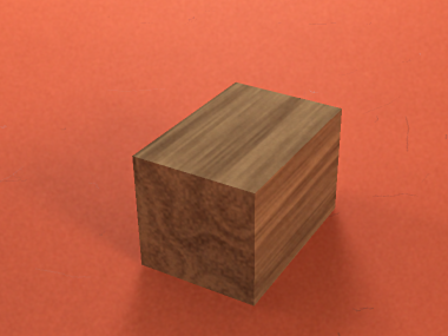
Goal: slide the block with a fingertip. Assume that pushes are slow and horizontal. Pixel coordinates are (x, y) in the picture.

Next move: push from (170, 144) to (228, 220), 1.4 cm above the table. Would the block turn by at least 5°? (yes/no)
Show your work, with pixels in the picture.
In the picture, it goes mostly down.
The center of mass is at (244, 184). Projected to the push's height, it's at (244, 210).
The push's line passes left of the center of mass.
Pushing down, left of the center of mass, turns it counterclockwise.
Answer: yes
